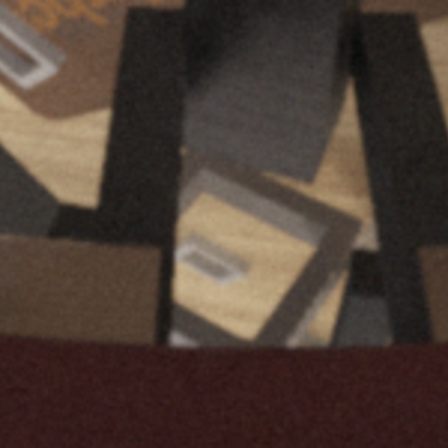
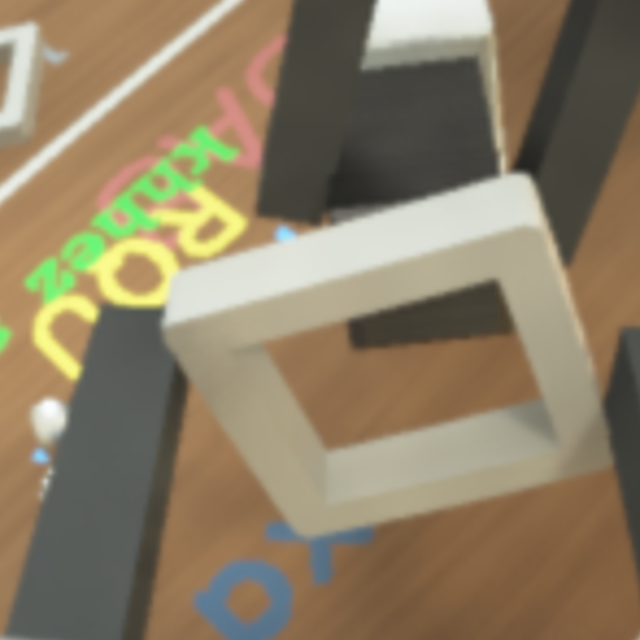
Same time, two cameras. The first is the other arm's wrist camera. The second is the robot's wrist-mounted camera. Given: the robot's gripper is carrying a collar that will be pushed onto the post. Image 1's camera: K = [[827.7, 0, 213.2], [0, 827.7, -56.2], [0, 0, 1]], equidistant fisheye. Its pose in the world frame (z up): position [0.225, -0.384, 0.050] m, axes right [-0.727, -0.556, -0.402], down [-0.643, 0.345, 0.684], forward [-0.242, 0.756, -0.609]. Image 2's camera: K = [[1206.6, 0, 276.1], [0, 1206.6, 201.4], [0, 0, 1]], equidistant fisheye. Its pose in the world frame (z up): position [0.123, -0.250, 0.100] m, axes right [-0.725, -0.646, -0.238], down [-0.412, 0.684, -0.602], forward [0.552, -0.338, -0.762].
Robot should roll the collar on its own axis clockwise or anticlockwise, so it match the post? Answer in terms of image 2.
clockwise

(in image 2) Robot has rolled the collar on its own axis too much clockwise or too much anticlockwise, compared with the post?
anticlockwise

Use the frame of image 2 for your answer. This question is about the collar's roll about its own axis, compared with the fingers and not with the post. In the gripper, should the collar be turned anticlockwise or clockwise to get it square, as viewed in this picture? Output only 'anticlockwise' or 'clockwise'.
clockwise

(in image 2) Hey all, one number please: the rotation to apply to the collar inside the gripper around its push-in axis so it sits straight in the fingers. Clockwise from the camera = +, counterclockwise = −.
23°
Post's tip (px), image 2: (426, 285)
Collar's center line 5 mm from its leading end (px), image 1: (224, 267)
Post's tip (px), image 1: (264, 135)
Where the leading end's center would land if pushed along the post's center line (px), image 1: (233, 159)

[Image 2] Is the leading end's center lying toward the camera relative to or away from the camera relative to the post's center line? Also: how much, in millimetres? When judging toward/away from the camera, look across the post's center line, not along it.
Toward, 6.1 mm

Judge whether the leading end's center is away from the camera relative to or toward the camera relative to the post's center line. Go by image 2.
Toward
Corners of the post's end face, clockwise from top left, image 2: (349, 236), (489, 220), (499, 332), (367, 346)
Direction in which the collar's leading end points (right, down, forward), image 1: [0.00, -0.82, -0.57]
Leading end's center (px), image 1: (224, 248)
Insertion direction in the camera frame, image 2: [0.06, -0.52, 0.85]
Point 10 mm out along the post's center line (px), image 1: (258, 187)
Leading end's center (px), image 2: (401, 348)

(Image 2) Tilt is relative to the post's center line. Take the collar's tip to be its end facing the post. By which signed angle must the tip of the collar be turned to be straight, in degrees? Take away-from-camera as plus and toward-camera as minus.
+8°
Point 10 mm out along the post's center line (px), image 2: (430, 345)
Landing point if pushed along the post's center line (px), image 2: (396, 237)

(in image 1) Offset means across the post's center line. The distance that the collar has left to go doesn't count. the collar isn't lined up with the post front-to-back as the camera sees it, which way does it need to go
back, away from the camera
